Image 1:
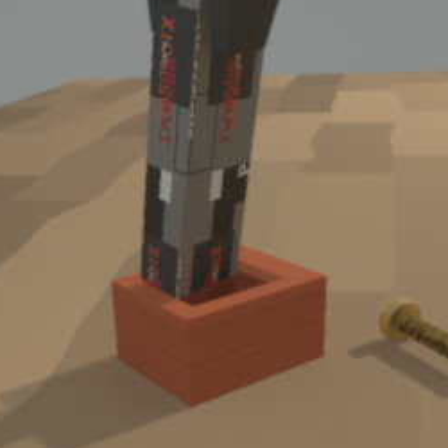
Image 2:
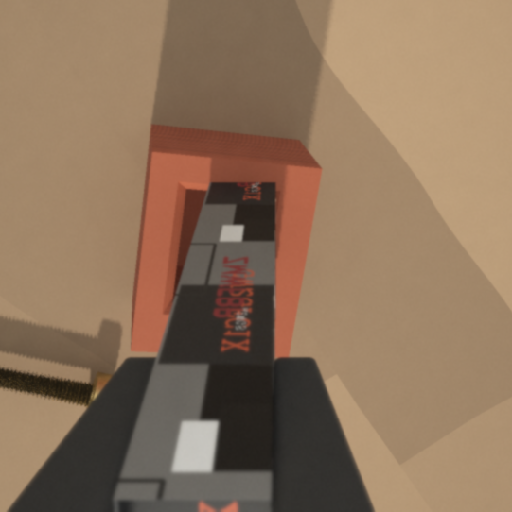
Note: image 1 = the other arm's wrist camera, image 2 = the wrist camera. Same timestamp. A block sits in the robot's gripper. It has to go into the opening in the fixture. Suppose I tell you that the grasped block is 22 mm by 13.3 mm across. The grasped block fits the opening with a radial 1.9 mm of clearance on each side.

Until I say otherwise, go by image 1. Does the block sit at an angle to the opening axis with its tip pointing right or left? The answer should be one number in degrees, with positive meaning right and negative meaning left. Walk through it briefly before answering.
Tip at [188, 276]
50 mm back along its center line: [206, 81]
If it were straight, that would be at [180, 75]
The difference has a component of 25.1 px right
At about 4.35 px/mm, that's 25.1 / 4.35 = 5.8 mm
Its rear end leans asin(5.8 / 50) = 7° that way, so its tip points left
So: -7
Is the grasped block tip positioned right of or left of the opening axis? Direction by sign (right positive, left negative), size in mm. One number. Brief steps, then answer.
Tip at [188, 276], opening at [215, 280]
Gap along the axis ≈ 1.5 mm
Pushed straight in, it lands at [189, 281]
Its miss has a component of 26.0 px left
Scale that way ≈ 3.85 px/mm
Offset = 26.0 / 3.85 = 6.8 mm
So: -6.8
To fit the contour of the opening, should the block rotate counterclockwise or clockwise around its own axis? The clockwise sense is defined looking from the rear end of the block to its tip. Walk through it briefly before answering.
Across its tip, its midline runs from [171, 266] to [207, 286]
Matched to the opening, that would run from [174, 265] to [204, 287]
So it's rolled about 9° counterclockwise
So: clockwise
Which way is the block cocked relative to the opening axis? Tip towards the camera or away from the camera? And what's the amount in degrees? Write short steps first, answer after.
If it were straight, the block would be seen about 70° from end-on
It's seen about 62° from end-on
Its rear end leans 70 - 62 = 8° towards the camera, so its tip points away from the camera
So: 8 deg away
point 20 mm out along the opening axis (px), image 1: [213, 205]
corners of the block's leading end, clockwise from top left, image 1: [140, 278], [200, 255], [236, 274], [176, 299]
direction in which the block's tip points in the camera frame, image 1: [-0.06, 0.85, 0.52]
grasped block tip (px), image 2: [243, 233]
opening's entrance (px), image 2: [220, 253]
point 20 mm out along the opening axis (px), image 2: [231, 297]
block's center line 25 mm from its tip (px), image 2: [236, 286]
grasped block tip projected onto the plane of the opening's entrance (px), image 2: [242, 230]
